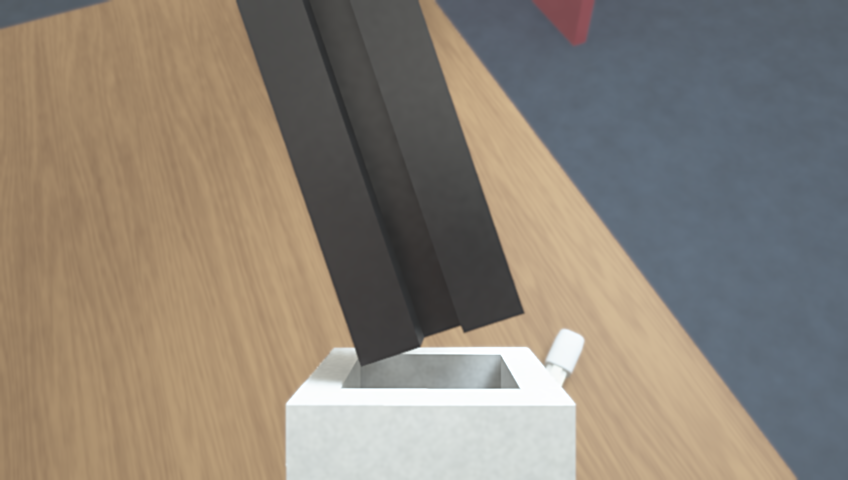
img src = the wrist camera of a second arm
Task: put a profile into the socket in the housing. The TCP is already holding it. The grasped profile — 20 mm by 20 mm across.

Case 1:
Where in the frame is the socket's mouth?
(430, 369)

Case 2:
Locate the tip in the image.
(445, 325)

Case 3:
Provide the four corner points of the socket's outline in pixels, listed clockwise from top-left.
(360, 353), (500, 354), (521, 389), (339, 389)

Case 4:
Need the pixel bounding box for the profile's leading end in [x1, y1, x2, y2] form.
[360, 292, 525, 366]

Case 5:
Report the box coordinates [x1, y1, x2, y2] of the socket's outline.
[339, 353, 521, 389]

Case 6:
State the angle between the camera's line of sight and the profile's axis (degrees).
81

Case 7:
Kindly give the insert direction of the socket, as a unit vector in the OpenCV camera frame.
[0.00, 1.00, 0.01]

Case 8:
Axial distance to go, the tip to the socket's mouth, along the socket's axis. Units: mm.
5.8 mm

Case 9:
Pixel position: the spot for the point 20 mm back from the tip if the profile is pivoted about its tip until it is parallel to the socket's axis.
(445, 172)

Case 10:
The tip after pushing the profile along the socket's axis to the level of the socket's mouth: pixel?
(445, 369)

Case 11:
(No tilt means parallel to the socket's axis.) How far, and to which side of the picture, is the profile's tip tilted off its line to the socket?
19° to the right

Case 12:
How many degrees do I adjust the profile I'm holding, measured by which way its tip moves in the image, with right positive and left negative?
-19°

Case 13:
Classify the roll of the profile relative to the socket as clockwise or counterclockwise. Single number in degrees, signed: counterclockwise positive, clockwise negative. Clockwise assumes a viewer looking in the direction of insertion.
-4

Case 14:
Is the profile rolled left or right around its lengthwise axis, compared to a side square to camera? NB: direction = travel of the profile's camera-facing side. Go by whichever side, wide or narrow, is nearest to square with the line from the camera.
left

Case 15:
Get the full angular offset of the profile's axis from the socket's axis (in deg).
19
